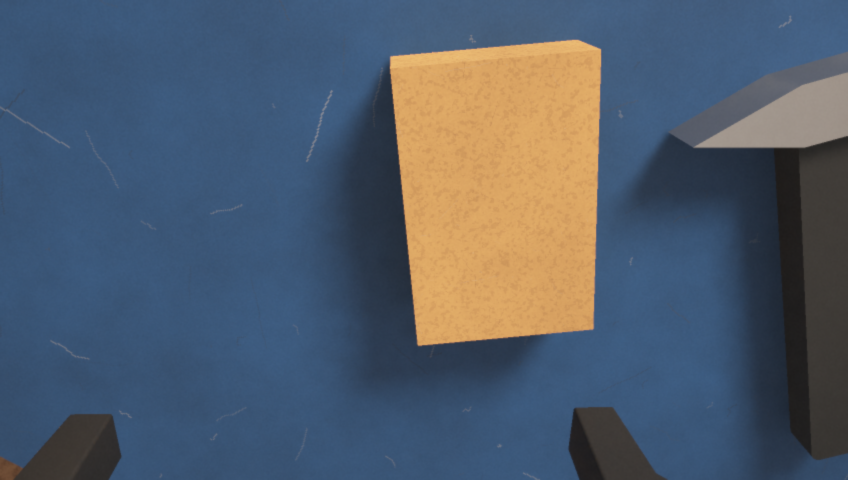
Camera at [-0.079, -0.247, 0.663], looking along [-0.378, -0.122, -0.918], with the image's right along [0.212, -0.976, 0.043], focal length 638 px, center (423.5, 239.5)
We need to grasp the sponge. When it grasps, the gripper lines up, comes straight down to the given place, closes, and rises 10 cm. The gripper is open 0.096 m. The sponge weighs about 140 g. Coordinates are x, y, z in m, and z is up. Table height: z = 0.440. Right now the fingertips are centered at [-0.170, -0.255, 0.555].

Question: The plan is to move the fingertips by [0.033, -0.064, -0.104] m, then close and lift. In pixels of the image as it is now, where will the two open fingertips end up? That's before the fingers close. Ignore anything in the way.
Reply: [425, 188] and [693, 188]

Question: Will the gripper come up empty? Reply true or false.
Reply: true
